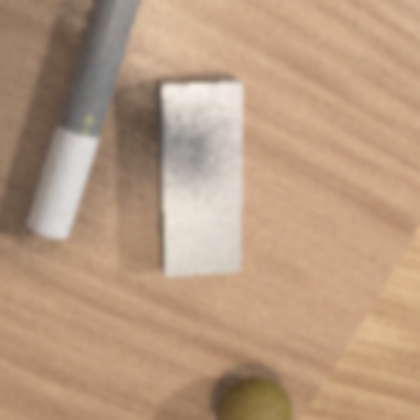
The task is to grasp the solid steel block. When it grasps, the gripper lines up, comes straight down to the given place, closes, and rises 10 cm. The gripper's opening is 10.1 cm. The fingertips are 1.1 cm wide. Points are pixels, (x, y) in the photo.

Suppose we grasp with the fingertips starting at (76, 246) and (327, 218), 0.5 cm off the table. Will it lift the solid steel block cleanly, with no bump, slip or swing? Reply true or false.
true
